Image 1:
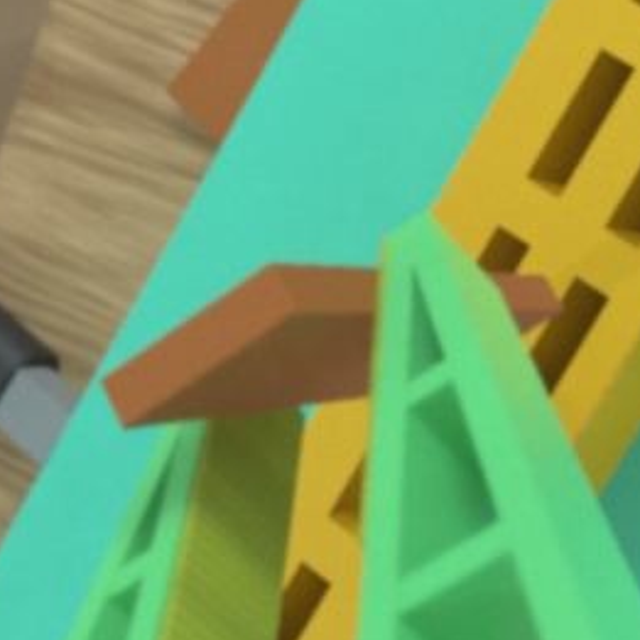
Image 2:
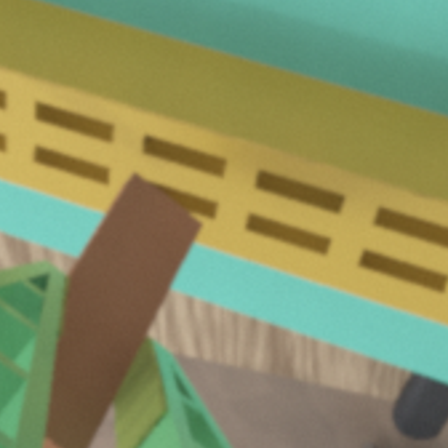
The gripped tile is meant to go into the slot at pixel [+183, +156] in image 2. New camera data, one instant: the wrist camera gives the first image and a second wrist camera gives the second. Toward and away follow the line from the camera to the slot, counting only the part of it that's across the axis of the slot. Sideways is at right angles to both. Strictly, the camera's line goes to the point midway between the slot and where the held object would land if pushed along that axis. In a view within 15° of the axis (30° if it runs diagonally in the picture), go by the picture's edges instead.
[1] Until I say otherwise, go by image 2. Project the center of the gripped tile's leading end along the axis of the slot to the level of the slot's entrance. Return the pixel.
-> [180, 172]
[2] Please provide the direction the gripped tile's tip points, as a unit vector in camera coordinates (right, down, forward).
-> [0.37, -0.64, 0.67]
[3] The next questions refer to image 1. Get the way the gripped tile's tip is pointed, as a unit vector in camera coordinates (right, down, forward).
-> [0.36, 0.07, 0.93]
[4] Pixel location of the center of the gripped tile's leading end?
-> [492, 332]
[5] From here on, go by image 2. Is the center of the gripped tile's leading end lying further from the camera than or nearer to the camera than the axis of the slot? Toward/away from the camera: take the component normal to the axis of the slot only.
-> further
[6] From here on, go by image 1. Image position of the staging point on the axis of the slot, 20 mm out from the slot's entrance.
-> [500, 355]
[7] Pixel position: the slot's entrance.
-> [554, 350]
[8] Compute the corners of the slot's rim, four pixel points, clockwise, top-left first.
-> [575, 274], [610, 297], [533, 426], [499, 402]
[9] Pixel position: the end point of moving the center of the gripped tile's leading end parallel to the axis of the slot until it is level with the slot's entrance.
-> [524, 330]
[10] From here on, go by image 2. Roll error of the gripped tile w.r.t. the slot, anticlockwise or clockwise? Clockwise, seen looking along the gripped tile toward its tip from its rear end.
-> clockwise
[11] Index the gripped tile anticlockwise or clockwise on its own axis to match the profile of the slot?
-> anticlockwise
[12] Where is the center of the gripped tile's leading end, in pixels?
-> [163, 203]
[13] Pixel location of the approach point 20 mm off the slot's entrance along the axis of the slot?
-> [153, 209]
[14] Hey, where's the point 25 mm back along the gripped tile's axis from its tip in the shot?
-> [122, 275]
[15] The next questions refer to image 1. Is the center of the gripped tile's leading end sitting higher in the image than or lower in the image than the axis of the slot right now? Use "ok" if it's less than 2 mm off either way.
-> higher
